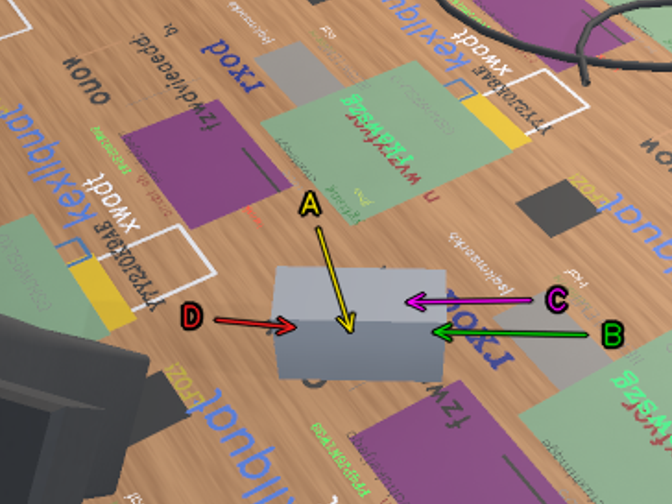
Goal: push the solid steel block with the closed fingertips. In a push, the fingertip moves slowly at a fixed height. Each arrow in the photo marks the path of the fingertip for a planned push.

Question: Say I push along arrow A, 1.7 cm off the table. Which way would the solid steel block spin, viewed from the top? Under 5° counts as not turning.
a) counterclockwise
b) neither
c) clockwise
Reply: a

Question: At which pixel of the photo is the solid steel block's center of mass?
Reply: [360, 325]

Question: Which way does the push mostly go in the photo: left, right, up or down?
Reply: down

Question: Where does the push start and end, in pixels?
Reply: From [318, 228] to [350, 330]
